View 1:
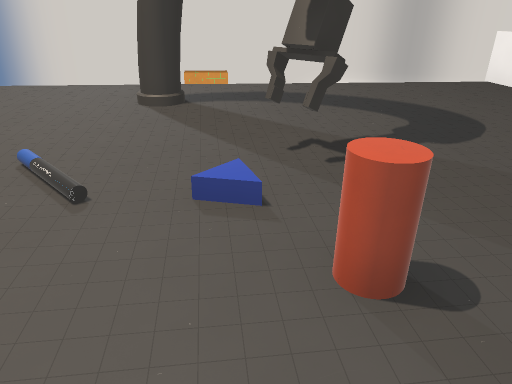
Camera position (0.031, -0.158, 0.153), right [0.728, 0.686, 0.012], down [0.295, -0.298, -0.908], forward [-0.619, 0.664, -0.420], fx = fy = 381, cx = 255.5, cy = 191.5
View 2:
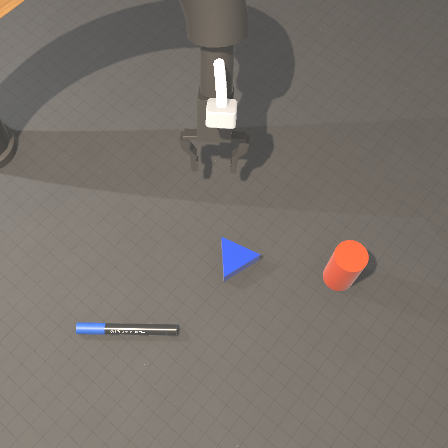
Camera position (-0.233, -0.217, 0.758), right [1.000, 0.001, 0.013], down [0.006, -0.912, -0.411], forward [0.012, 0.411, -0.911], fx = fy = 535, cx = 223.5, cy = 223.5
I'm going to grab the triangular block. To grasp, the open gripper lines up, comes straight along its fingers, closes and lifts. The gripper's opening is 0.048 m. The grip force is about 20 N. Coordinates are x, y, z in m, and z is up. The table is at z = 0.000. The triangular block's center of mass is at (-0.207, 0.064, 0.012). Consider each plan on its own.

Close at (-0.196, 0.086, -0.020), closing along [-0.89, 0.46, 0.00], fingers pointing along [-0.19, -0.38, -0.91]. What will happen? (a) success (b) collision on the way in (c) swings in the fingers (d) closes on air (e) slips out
b

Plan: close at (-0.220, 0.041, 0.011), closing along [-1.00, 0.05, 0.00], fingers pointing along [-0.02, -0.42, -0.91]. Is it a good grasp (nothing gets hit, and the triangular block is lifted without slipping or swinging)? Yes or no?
No
